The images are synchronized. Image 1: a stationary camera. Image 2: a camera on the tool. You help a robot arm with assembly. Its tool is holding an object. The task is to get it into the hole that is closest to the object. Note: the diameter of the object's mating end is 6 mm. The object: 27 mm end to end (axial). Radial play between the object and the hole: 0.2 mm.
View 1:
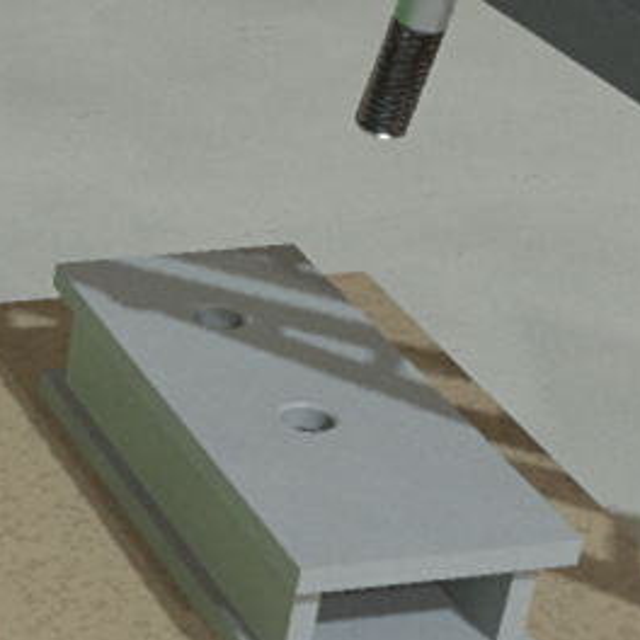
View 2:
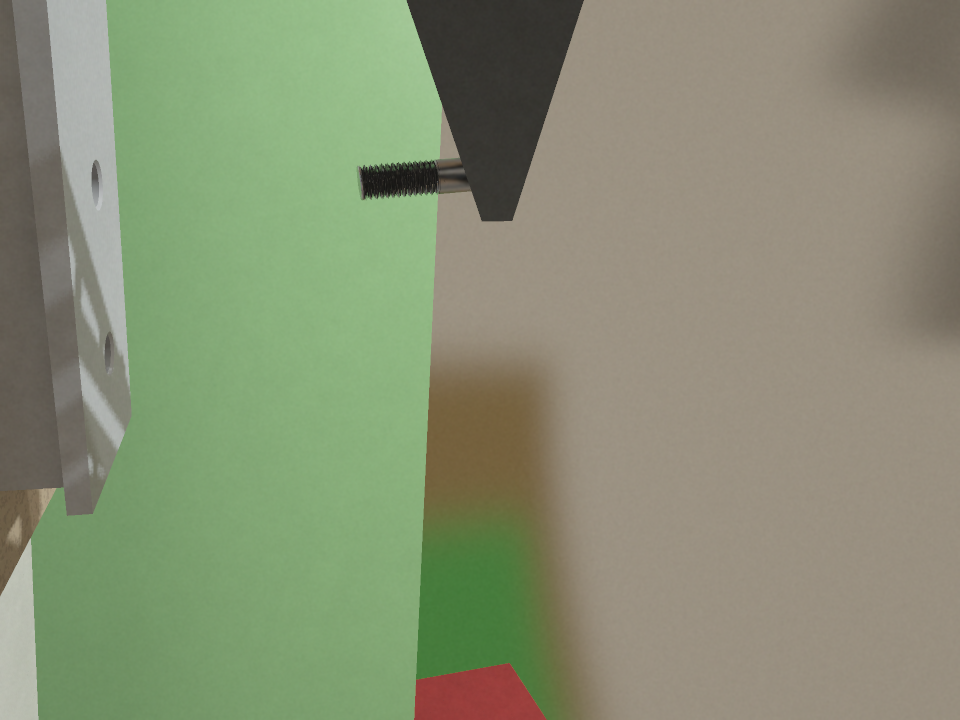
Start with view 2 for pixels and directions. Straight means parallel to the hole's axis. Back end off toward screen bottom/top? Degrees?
Toward screen top, 10°
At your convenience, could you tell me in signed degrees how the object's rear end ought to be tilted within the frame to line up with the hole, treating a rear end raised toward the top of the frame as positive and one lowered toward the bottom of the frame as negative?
-10°
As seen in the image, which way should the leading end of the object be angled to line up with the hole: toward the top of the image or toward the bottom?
top
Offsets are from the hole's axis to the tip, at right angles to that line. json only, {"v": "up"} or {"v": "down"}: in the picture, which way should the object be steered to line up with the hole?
{"v": "down"}
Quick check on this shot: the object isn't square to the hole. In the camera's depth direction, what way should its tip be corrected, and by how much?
Toward the camera, 5°
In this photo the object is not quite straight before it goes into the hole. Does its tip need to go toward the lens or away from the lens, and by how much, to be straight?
Toward the lens, 5°
